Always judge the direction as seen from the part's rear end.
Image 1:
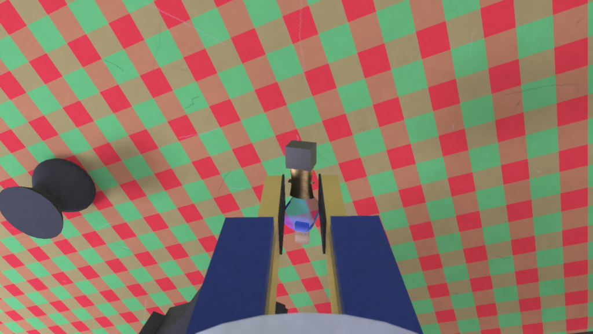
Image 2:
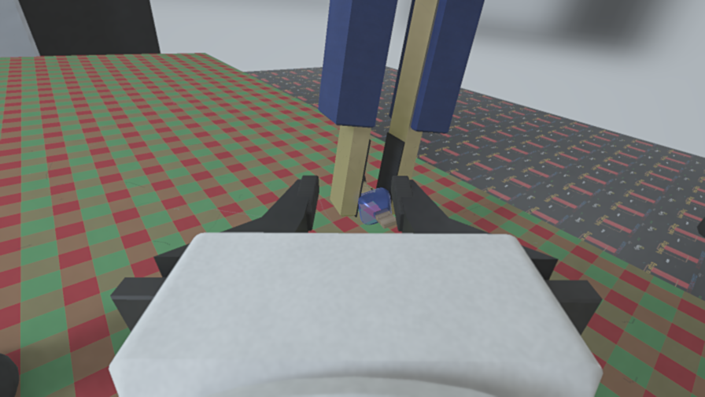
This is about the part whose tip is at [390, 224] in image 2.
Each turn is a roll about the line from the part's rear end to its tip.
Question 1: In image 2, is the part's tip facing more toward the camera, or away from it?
Toward

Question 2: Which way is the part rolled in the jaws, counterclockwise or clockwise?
Clockwise
